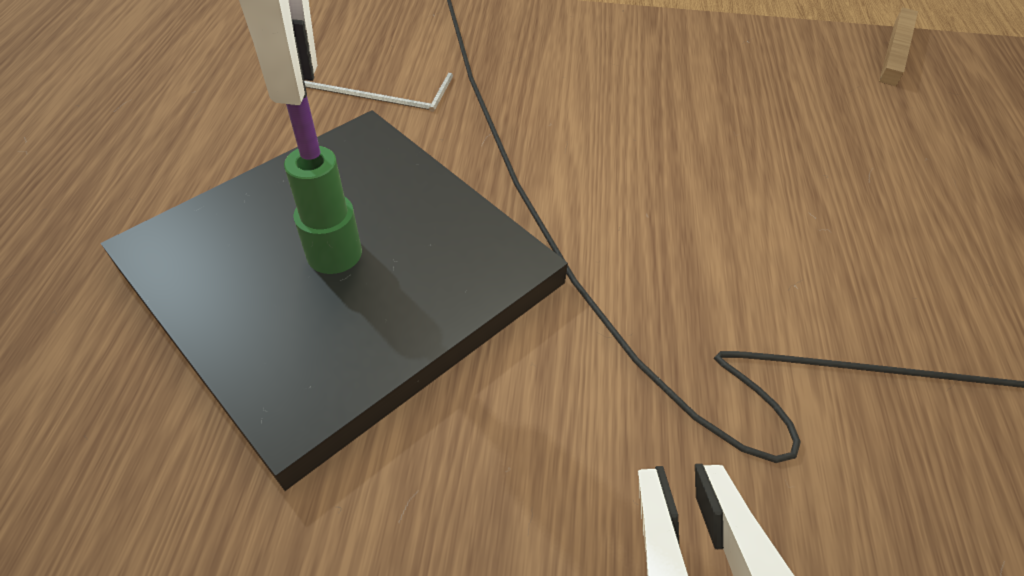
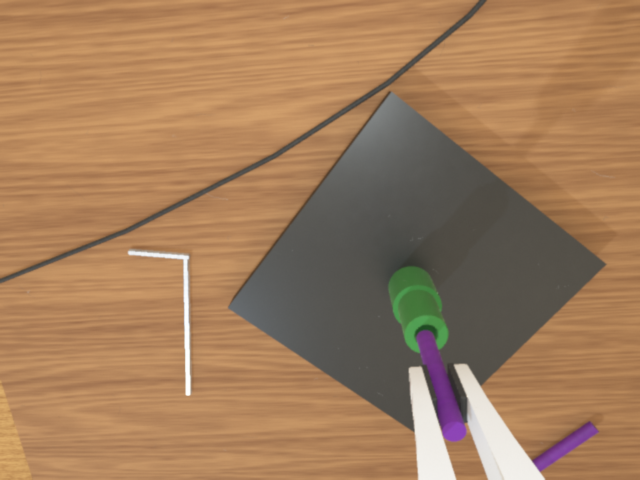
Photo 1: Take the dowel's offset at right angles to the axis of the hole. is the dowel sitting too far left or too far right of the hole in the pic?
too far right
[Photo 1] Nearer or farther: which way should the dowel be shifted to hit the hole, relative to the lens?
Nearer
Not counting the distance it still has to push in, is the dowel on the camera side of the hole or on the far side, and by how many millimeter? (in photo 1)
On the far side, 1 mm.
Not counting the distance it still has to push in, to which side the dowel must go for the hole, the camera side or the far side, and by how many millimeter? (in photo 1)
To the camera side, 1 mm.
